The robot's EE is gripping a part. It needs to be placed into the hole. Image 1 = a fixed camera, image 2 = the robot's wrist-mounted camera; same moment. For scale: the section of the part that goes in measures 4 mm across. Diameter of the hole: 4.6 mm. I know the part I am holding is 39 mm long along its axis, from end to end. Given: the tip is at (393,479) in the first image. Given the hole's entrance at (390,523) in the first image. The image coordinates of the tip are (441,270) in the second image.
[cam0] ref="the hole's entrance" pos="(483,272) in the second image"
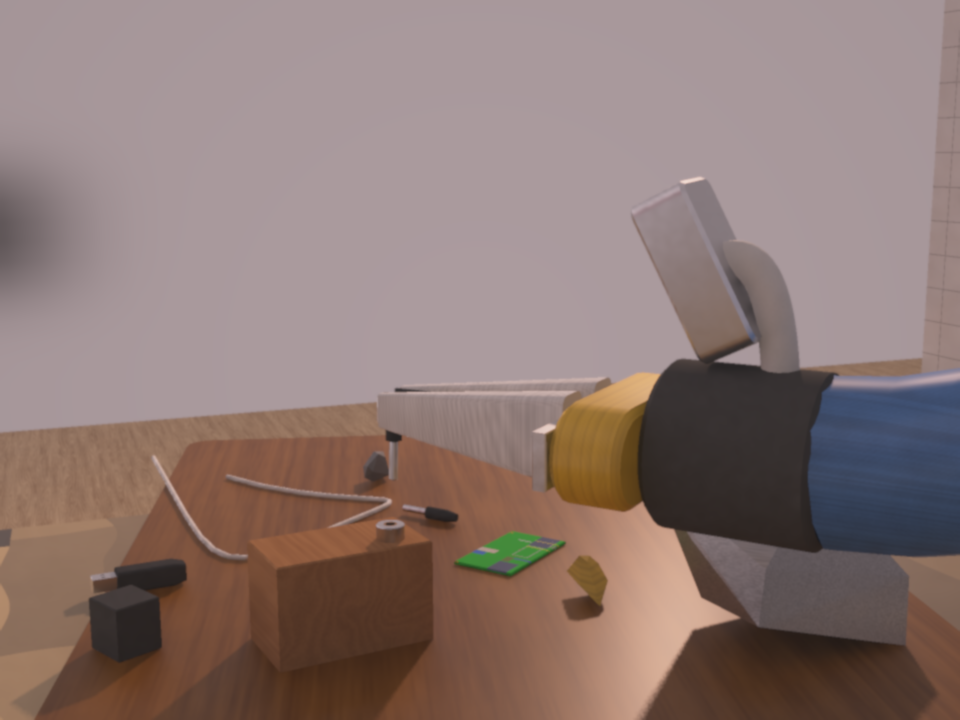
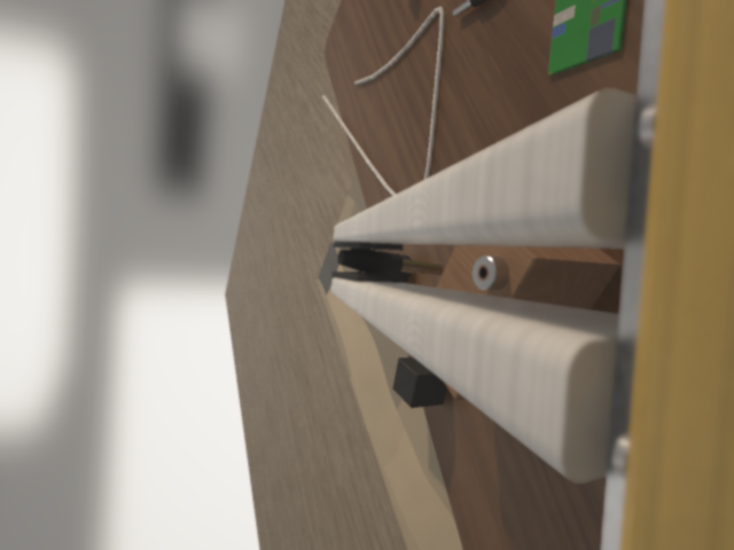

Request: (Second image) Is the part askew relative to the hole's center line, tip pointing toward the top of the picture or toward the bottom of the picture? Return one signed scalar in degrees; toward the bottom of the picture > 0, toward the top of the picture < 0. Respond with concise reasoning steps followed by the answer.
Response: Tip at (441,270)
30 mm back along its center line: (365,260)
If it were straight, that would be at (365,266)
The difference has a component of 5.9 px toward the top of the picture
At about 3.1 px/mm, that's 5.9 / 3.1 = 1.9 mm
Its tail end leans asin(1.9 / 30) = 4° that way, so its tip points toward the bottom of the picture
Answer: 4
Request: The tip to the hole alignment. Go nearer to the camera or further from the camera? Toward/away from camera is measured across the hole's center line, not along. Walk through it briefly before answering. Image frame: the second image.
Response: The second image: tip at (441,270), hole at (483,272)
The first image: tip at (393,479), hole at (390,523)
Let g be the gap along the axis, d the offset away from the second image's camera, and s the offset downward in the second image
s ≈ 0.0 mm
In the second image it looks 14.3 mm out along the axis: 0.75 g + 0.66 d = 14.3
In the first image it looks 1.8 mm across the axis (right is positive): -0.83 d - 0.55 s = 1.8
Solving: g = 21.0 mm, d = -2.2 mm
Answer: further
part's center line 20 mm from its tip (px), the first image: (393,435)
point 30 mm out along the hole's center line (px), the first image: (389,459)
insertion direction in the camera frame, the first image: [0.00, 0.98, 0.18]
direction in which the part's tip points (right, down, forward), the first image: [-0.02, 0.99, 0.12]
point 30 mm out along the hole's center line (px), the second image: (416,269)
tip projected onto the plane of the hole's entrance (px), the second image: (487,272)
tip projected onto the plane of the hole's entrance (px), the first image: (394,524)
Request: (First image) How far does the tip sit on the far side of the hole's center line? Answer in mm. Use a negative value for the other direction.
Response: -1.1
